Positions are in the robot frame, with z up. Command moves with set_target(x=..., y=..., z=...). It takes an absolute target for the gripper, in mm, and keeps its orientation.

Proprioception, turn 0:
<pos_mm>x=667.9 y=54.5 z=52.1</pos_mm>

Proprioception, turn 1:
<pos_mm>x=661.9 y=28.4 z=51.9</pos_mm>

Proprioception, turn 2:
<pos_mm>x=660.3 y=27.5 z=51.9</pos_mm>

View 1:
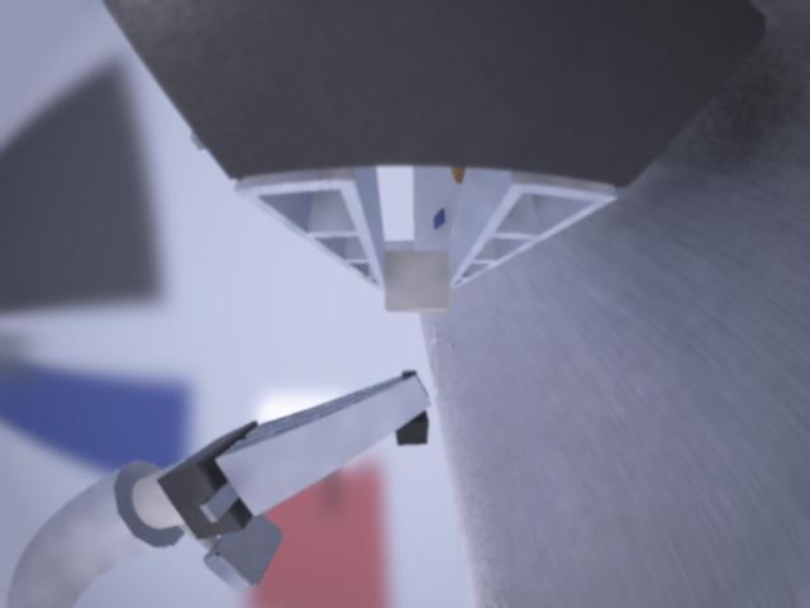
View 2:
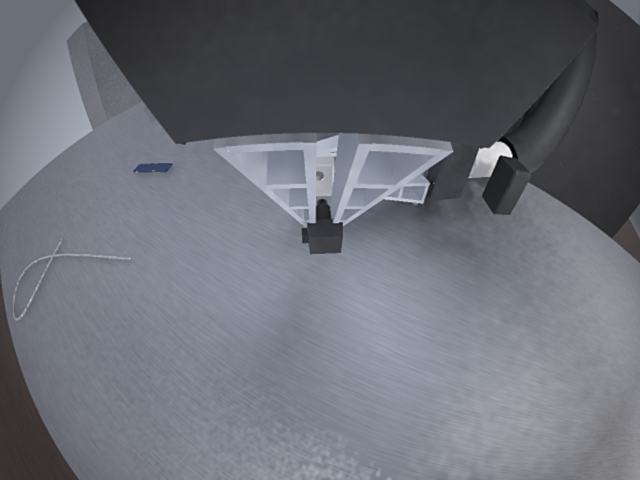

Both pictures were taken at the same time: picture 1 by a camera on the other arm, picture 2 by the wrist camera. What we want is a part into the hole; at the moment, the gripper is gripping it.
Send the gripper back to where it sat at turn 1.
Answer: set_target(x=661.9, y=28.4, z=51.9)
